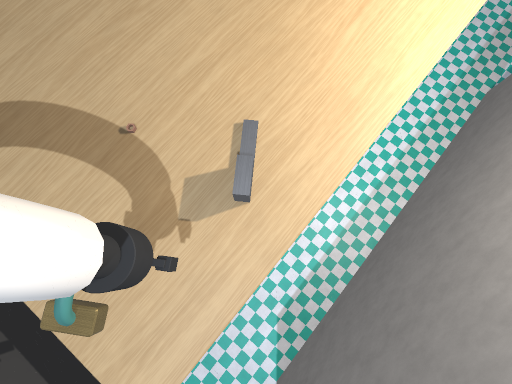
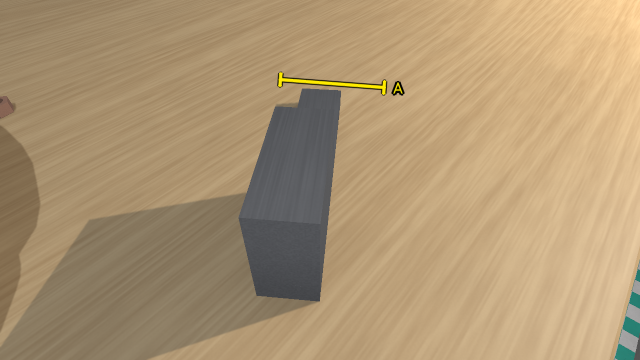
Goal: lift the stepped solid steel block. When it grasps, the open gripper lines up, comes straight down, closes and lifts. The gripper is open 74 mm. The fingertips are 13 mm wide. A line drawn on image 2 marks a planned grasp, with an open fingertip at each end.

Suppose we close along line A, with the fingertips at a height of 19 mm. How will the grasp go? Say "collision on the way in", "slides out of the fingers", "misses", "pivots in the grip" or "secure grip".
misses

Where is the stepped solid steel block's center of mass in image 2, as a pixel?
(301, 181)
